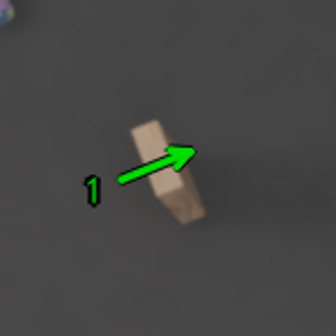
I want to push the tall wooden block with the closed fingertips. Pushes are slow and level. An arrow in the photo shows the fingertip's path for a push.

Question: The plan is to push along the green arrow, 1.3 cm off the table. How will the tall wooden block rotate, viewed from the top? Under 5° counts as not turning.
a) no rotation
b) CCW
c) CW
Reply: c
